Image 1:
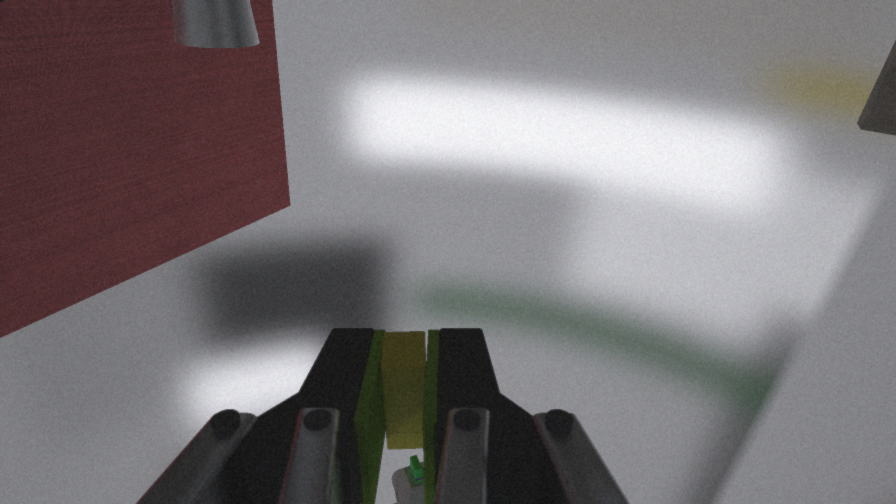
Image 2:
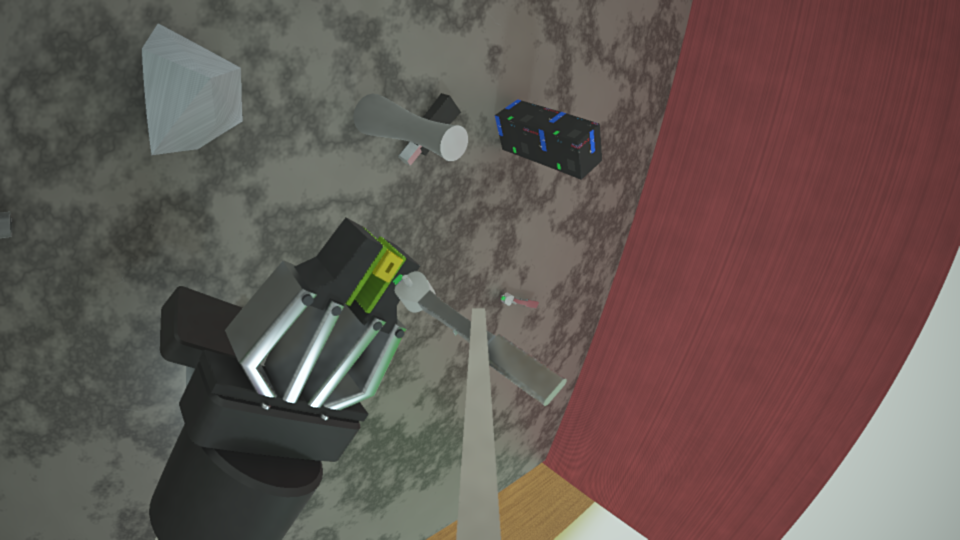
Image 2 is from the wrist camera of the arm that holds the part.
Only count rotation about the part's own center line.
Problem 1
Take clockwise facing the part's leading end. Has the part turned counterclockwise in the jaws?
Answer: No
